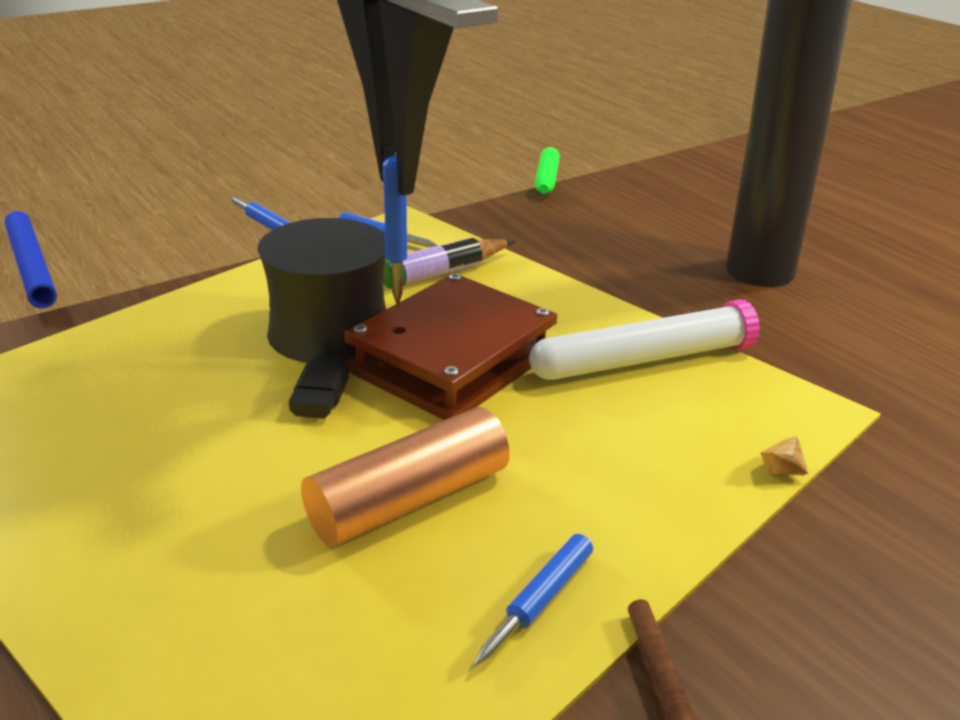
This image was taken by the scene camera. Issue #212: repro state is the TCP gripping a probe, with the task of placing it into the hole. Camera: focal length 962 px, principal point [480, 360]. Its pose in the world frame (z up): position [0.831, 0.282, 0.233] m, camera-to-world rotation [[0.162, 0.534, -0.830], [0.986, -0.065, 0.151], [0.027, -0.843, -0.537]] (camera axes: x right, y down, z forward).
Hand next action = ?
It's lined up and straight, so slide it straight in.
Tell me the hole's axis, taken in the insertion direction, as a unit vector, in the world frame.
[0.00, 0.00, -1.00]
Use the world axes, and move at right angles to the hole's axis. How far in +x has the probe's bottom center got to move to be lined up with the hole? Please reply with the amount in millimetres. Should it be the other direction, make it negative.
-0.1
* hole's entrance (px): [398, 330]
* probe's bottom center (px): [397, 306]
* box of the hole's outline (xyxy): [391, 326, 406, 334]
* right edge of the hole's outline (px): [406, 330]
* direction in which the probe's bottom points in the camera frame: [-0.03, 0.84, 0.53]
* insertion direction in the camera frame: [-0.03, 0.84, 0.54]
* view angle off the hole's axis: 59 degrees
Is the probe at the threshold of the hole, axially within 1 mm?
no
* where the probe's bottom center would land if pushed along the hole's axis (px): [398, 330]
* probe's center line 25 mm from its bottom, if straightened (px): [396, 260]
